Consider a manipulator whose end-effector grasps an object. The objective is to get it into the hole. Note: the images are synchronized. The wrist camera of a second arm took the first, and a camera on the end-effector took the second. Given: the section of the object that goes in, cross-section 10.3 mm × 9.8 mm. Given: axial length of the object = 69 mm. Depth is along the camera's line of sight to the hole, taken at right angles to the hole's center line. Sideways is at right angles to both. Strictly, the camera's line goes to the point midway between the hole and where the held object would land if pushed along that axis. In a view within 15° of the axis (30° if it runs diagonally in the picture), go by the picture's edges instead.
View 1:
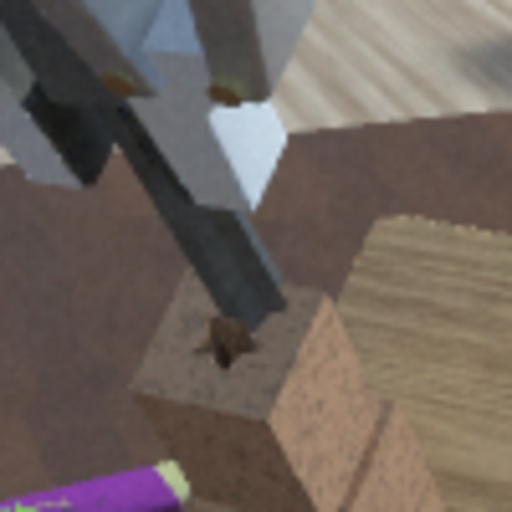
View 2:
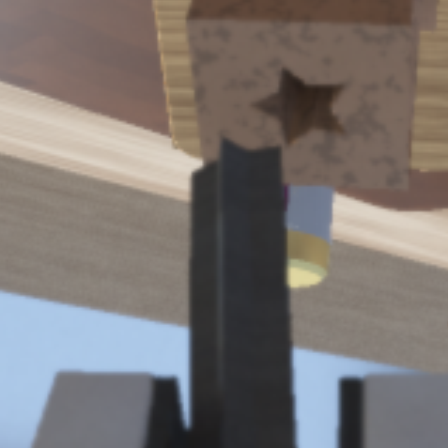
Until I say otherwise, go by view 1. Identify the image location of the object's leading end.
[258, 305]
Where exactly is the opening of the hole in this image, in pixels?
[227, 340]
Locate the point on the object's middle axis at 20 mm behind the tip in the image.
[203, 212]
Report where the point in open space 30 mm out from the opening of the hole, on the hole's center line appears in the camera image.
[162, 222]
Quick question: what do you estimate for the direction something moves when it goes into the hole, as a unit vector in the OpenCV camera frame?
[0.28, 0.51, 0.81]
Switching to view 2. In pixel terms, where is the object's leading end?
[241, 168]
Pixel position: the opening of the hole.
[301, 108]
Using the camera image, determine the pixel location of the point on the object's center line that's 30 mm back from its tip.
[247, 407]
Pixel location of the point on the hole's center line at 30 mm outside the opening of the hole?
[264, 316]
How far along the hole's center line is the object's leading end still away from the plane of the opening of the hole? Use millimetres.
6.4 mm
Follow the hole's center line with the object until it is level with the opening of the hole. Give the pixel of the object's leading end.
[250, 130]
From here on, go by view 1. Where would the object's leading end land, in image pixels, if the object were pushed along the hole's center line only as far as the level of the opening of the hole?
[270, 329]
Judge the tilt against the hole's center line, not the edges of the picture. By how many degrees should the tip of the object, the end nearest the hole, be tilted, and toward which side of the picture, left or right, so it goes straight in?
2° to the left
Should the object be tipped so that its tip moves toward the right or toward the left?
Its tip should move toward the left.
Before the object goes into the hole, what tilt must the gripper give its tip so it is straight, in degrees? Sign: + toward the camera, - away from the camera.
-10°
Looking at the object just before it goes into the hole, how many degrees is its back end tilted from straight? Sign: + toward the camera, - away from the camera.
-10°
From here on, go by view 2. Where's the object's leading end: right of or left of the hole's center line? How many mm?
Left, 5.0 mm
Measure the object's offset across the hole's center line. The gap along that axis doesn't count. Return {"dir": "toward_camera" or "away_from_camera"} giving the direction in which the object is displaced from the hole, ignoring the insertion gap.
{"dir": "away_from_camera"}
